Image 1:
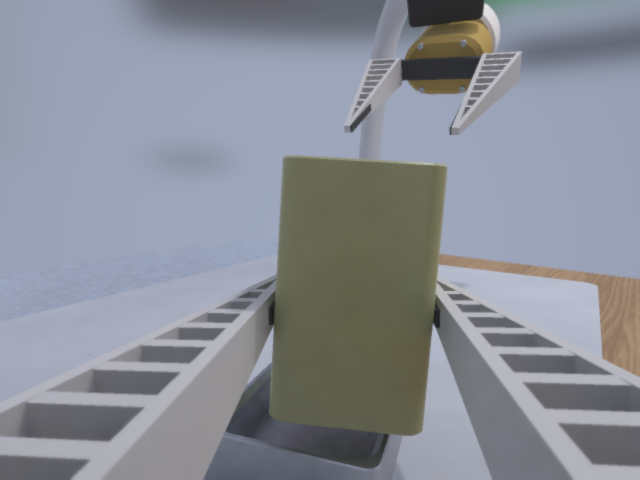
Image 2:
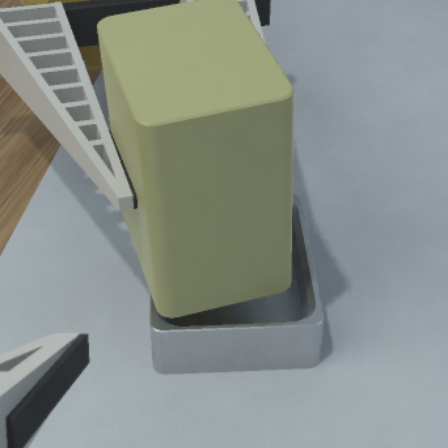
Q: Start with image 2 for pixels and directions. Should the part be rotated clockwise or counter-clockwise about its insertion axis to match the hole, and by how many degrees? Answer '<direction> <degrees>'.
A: clockwise 13
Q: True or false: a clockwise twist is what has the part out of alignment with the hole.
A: False
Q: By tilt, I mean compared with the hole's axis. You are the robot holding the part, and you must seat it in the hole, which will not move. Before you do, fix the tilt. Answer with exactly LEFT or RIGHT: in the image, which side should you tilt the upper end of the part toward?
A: RIGHT
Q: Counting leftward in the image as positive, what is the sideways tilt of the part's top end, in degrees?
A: 2°
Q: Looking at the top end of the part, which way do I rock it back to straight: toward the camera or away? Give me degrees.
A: Away from the camera, 3°
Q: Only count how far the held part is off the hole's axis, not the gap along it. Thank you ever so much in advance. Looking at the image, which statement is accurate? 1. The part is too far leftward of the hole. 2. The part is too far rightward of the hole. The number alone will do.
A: 1
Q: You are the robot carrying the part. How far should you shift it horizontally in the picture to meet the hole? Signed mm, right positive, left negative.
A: +9.0 mm
